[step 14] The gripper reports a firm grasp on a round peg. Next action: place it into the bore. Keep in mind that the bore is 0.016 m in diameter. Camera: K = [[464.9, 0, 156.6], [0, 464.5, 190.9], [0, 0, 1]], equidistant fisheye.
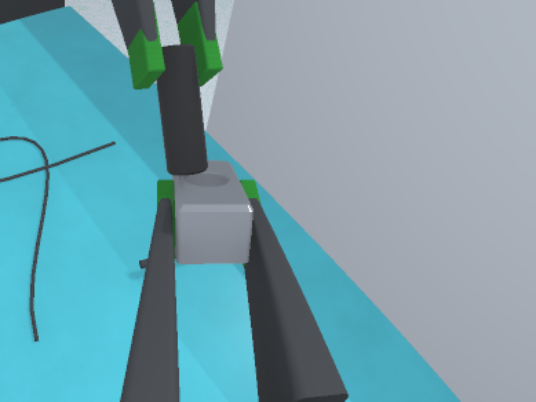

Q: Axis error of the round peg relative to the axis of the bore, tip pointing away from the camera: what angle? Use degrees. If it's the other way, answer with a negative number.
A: -8
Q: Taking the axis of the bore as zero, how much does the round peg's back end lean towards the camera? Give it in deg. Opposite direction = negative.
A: -8
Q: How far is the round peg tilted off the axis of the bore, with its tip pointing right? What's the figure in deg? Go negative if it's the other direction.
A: +8
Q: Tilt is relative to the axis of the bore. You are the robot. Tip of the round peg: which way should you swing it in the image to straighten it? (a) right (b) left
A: b
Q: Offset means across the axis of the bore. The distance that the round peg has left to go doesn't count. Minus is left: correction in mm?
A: 7 mm
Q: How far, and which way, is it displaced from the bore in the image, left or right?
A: 7 mm left
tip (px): (187, 171)
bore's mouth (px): (207, 178)
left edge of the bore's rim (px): (185, 177)
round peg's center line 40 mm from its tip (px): (175, 63)
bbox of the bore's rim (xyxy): [185, 171, 228, 186]
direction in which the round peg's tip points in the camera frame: [0.12, 0.97, 0.22]
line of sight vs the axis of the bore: 70 deg
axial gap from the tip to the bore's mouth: 3 mm
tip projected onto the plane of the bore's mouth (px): (187, 178)
